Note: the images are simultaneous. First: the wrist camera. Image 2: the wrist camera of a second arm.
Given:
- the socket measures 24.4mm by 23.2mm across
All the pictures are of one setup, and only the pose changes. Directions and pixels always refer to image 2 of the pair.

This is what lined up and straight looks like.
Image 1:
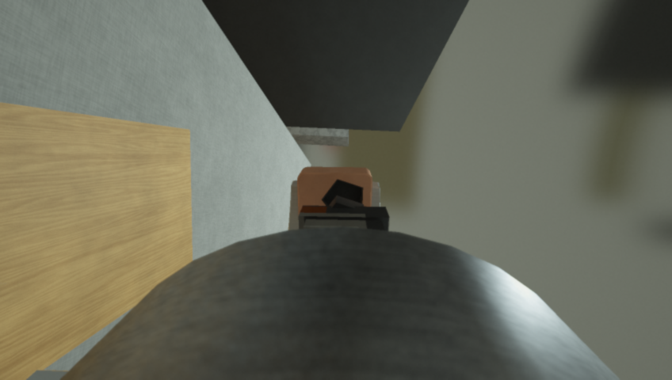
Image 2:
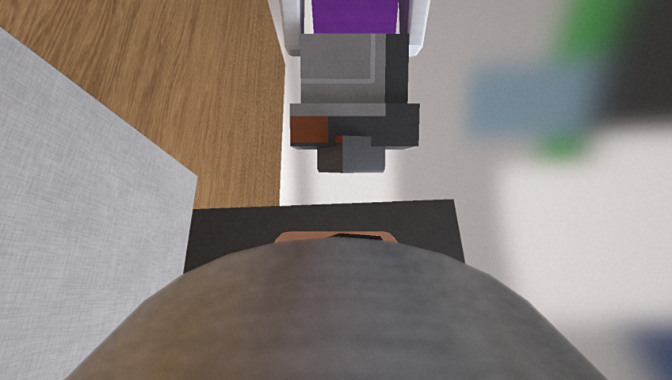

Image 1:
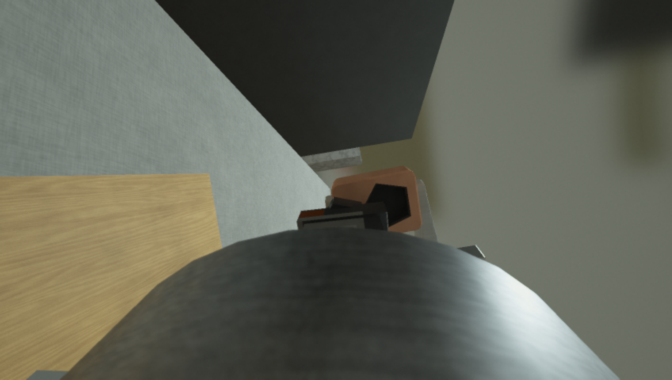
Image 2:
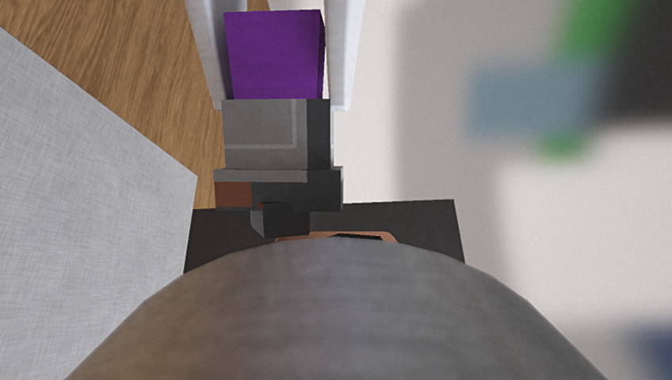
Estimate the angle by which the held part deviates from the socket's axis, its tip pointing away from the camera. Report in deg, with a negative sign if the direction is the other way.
4
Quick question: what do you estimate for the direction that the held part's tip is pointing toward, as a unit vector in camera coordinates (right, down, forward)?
[0.00, 0.99, 0.16]
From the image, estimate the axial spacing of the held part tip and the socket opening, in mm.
5.0 mm

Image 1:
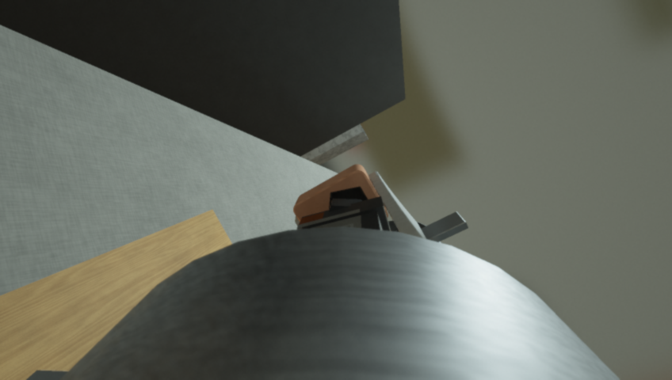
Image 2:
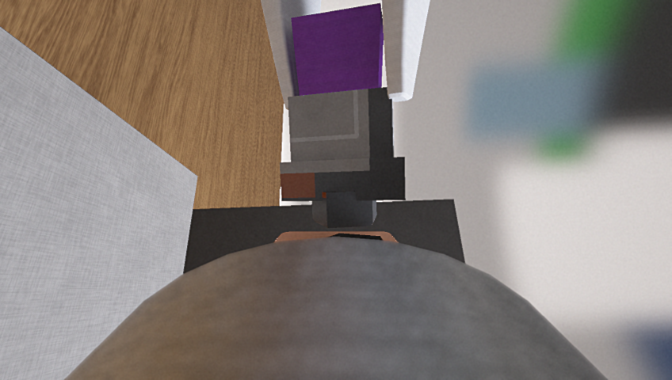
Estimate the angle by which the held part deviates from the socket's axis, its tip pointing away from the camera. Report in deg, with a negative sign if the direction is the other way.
-1
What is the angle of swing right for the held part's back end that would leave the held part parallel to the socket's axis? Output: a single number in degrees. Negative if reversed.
2
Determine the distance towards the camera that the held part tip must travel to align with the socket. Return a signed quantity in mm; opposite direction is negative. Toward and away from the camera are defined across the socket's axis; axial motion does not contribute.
-0.5
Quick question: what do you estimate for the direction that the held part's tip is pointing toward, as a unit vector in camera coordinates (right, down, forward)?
[0.04, 1.00, 0.07]
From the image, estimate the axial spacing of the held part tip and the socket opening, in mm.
7.4 mm

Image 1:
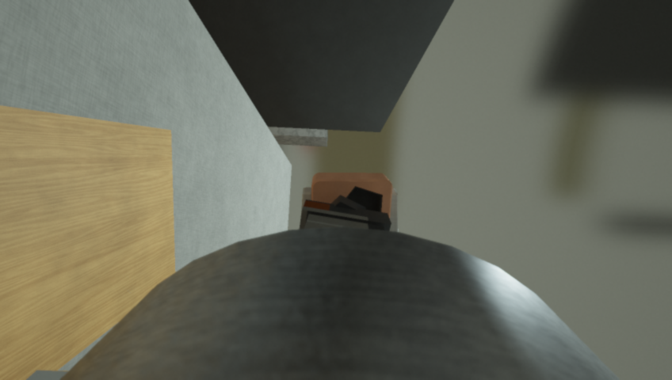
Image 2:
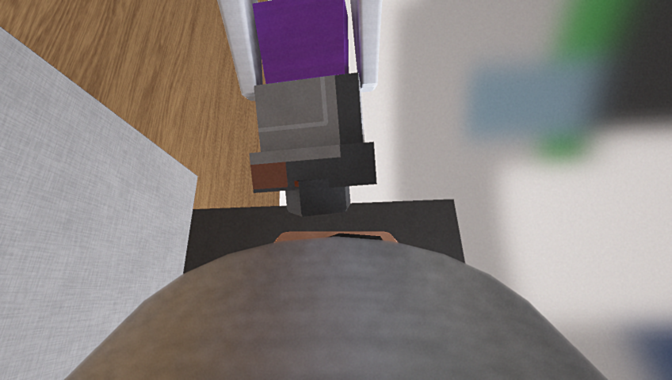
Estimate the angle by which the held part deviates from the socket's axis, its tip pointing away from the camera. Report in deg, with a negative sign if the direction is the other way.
0
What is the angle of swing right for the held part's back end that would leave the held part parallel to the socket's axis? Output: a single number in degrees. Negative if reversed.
5
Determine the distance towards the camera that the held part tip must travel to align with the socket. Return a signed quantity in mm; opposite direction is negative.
0.2
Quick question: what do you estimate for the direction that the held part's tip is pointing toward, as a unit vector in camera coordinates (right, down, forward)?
[0.08, 0.99, 0.09]
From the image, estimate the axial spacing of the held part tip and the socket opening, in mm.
11.5 mm
